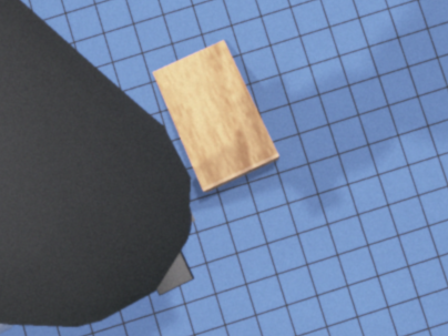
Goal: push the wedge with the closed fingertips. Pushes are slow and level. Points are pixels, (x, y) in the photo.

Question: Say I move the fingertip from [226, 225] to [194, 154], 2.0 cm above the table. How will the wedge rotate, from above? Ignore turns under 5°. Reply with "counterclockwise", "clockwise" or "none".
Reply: clockwise
